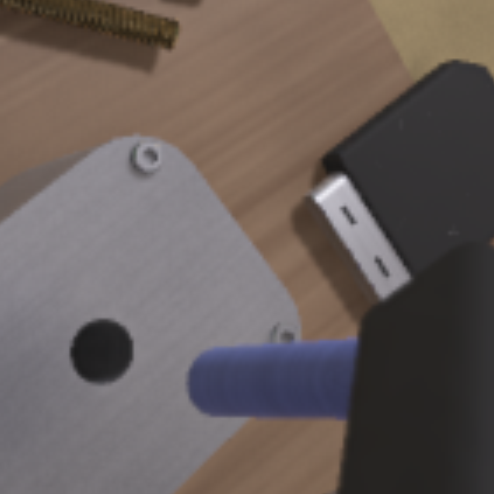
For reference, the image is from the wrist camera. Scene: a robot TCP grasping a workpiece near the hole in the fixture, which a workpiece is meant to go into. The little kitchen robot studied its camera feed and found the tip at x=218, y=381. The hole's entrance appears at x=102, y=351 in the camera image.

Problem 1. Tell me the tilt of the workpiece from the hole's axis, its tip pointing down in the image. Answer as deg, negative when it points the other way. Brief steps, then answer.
Tip at x=218, y=381
30 mm back along its center line: x=339, y=379
If it were straight, that would be at x=334, y=383
The difference has a component of 4.4 px up in the image
At about 9.14 px/mm, that's 4.4 / 9.14 = 0.5 mm
Its tail end leans asin(0.5 / 30) = 1° that way, so its tip points down in the image
=> +1
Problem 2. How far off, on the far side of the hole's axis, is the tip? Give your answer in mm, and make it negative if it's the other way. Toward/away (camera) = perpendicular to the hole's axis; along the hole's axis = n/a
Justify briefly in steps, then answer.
Tip at x=218, y=381, hole at x=102, y=351
Gap along the axis ≈ 34.0 mm
Pushed straight in, it lands at x=118, y=380
Its miss has a component of 17.4 px away from the camera
Scale that way ≈ 6.64 px/mm
Offset = 17.4 / 6.64 = 2.6 mm
=> +2.6
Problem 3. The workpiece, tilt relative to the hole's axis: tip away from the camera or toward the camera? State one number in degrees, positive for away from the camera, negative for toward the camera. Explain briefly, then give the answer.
Tip at x=218, y=381
30 mm back along its center line: x=339, y=379
If it were straight, that would be at x=334, y=383
The difference has a component of 4.7 px away from the camera
At about 7.88 px/mm, that's 4.7 / 7.88 = 0.6 mm
Its tail end leans asin(0.6 / 30) = 1° that way, so its tip points toward the camera
=> -1
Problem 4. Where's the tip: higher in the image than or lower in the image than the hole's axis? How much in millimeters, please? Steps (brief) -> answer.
Tip at x=218, y=381, hole at x=102, y=351
Gap along the axis ≈ 34.0 mm
Pushed straight in, it lands at x=118, y=380
Its miss has a component of 28.6 px down in the image
Scale that way ≈ 6.94 px/mm
Offset = 28.6 / 6.94 = 4.1 mm
=> lower, 4.1 mm
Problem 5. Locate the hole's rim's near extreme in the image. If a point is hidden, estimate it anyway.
x=70, y=351
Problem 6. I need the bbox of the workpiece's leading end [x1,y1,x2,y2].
[186, 347, 249, 416]
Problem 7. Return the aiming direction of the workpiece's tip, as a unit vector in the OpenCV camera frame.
[-0.61, 0.15, 0.77]
